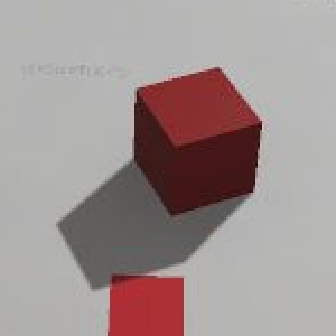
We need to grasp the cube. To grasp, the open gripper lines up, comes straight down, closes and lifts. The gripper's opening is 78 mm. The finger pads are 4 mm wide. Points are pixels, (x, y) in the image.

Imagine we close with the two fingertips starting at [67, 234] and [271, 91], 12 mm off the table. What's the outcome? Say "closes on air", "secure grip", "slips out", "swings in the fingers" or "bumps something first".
secure grip
